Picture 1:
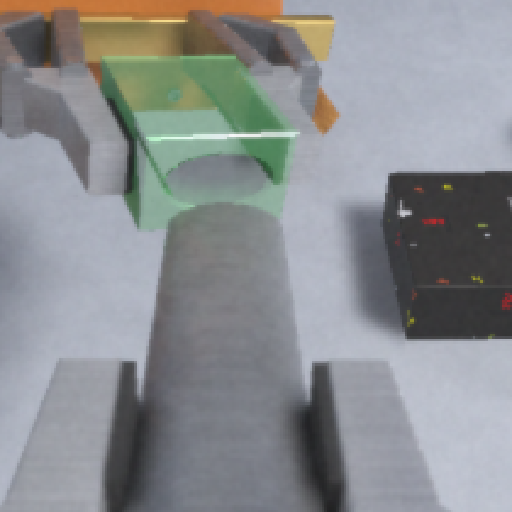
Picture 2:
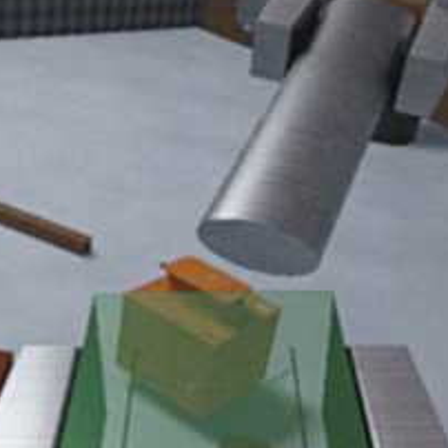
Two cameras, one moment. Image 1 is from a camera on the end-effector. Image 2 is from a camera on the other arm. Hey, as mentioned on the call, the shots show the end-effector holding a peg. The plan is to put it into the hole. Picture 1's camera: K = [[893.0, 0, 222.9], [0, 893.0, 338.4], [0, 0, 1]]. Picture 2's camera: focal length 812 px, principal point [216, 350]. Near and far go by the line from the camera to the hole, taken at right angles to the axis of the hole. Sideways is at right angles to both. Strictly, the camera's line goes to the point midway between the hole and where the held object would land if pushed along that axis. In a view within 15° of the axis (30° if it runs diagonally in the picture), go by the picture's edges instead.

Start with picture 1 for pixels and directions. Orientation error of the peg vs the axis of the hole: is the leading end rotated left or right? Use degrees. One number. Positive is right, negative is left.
11

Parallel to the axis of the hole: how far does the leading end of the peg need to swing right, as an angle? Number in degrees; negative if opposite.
-11

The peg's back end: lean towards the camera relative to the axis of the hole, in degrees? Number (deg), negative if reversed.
20

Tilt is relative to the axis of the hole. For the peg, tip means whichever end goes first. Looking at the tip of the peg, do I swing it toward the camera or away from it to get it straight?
Toward

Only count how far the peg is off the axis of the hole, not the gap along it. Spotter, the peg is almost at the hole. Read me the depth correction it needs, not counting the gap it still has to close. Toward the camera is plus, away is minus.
-8.5 mm

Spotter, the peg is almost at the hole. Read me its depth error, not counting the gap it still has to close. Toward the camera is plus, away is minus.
+8.5 mm

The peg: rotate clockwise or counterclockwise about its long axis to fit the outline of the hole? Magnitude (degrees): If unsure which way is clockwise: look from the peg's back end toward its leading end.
5° clockwise

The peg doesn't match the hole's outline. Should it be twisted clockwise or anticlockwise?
clockwise

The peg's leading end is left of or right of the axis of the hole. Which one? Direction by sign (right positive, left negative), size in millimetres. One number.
-4.1
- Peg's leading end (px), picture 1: [224, 229]
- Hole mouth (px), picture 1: [218, 182]
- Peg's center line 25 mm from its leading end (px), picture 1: [224, 280]
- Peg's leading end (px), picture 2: [256, 247]
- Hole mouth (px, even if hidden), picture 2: [214, 354]
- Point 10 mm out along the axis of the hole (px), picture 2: [213, 319]
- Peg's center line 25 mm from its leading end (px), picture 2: [293, 174]
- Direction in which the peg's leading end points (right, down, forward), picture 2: [-0.34, 0.69, -0.64]
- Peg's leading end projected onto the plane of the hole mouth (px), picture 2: [264, 329]
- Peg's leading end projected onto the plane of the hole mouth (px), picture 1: [187, 166]

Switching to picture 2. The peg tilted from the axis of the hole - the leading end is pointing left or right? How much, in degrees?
20° left

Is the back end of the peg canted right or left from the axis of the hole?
Right
